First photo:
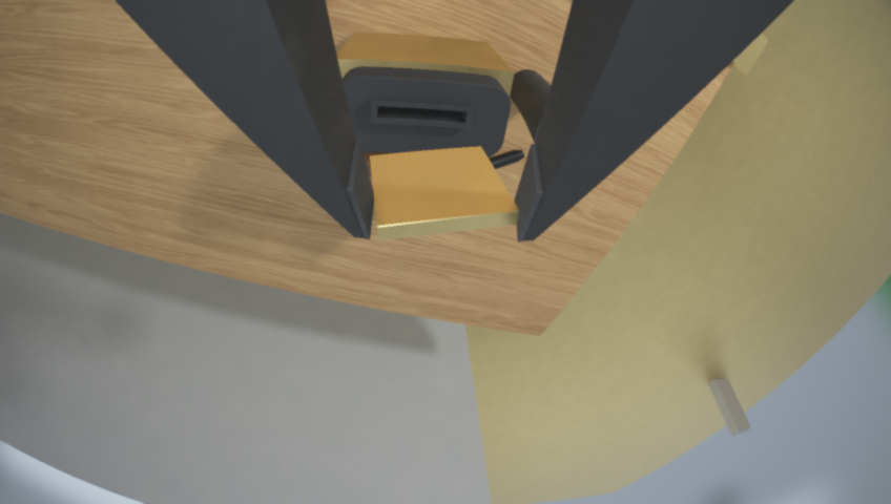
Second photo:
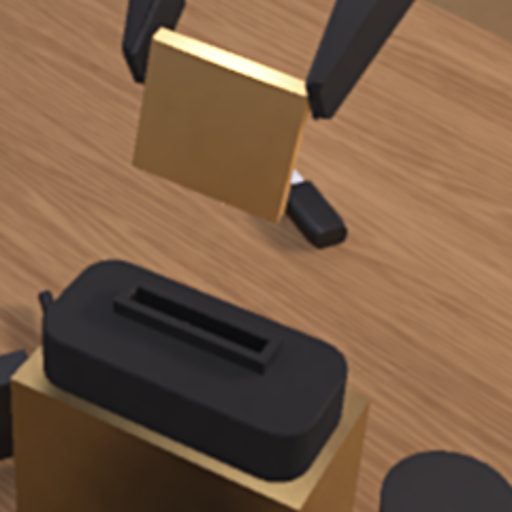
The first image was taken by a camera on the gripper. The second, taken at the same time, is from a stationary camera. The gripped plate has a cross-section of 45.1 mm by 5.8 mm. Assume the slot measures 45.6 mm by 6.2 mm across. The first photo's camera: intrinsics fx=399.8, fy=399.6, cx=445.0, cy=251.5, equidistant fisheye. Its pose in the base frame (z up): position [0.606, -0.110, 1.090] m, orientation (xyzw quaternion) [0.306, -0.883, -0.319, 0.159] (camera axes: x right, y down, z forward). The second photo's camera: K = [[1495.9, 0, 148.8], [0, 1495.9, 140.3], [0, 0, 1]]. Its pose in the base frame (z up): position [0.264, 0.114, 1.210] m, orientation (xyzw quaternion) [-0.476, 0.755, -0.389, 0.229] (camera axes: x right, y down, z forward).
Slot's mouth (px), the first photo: (421, 114)
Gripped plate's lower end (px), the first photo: (426, 156)
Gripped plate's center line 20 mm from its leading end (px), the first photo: (435, 182)
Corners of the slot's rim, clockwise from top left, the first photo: (377, 106), (466, 112), (465, 123), (376, 117)
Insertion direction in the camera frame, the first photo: [-0.09, -0.66, 0.75]
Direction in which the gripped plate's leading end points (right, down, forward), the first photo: [-0.20, -0.66, 0.72]
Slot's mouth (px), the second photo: (197, 318)
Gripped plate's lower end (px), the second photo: (206, 189)
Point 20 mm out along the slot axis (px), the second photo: (200, 269)
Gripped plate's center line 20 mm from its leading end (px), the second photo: (217, 135)
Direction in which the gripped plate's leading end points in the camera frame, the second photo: [-0.13, 0.76, 0.64]
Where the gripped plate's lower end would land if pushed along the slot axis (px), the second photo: (199, 316)
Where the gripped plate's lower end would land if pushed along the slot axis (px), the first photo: (422, 112)

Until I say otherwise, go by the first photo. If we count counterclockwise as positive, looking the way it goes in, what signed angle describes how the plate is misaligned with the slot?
6°

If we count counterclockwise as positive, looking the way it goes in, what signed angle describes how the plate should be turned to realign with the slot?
-6°

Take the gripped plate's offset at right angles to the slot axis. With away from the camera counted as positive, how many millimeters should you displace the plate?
1.2 mm
